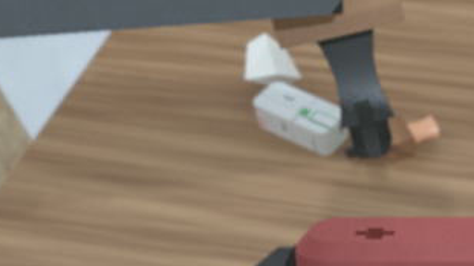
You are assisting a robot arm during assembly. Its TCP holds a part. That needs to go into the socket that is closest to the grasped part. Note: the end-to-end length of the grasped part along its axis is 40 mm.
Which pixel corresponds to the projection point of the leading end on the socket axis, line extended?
(372, 153)
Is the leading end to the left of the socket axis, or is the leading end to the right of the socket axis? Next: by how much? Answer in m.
Right, 0.001 m
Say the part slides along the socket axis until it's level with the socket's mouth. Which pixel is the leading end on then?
(378, 236)
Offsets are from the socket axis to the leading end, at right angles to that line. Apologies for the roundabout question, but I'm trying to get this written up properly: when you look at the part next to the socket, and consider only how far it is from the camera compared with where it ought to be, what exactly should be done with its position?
Move it farther from the camera
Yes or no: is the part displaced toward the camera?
Yes
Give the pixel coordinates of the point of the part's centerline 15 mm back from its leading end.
(348, 45)
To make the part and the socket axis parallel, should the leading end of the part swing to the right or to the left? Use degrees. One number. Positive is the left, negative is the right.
+13
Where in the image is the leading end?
(376, 155)
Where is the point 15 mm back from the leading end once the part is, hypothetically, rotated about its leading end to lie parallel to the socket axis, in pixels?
(374, 42)
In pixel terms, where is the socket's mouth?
(374, 233)
